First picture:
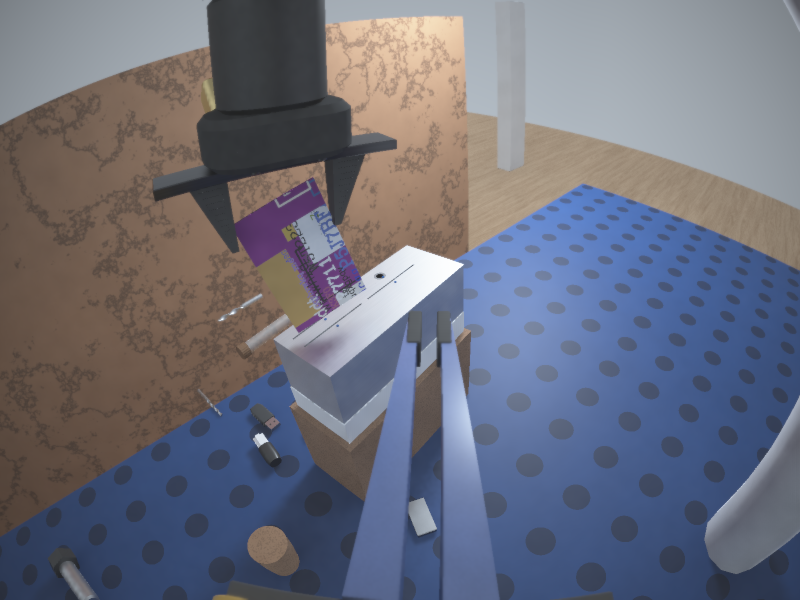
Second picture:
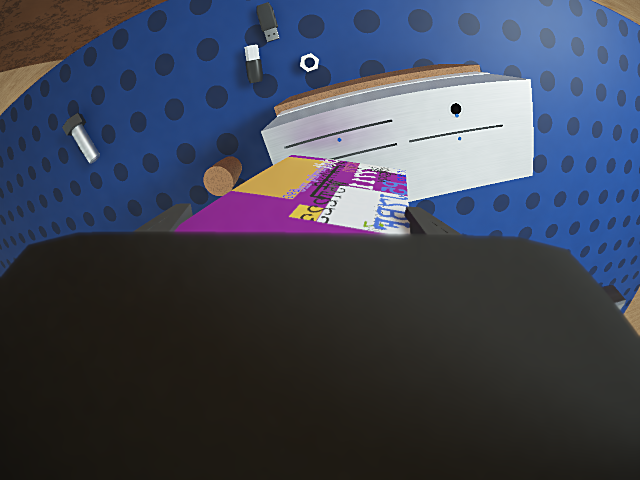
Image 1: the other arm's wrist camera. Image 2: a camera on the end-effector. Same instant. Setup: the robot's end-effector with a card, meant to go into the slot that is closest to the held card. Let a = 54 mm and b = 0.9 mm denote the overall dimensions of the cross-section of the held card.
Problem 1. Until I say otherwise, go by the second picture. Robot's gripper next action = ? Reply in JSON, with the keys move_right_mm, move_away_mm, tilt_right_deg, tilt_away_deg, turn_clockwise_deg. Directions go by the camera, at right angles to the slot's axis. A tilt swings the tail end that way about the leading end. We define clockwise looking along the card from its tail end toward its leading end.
{"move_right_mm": -1.2, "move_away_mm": 0.1, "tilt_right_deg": 12, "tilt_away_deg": 7, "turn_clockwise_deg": -20}
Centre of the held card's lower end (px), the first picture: (332,310)
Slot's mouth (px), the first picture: (334,324)
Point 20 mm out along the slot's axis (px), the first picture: (328,300)
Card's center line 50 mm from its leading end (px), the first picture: (299,251)
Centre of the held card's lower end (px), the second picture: (347,162)
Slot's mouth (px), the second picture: (343,156)
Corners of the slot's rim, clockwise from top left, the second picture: (293,168), (394,143), (395,145), (294,170)
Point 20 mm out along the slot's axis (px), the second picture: (345,169)
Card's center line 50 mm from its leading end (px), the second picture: (319,196)
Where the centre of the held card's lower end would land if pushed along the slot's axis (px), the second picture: (346,155)
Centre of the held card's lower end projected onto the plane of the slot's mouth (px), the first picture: (335,323)
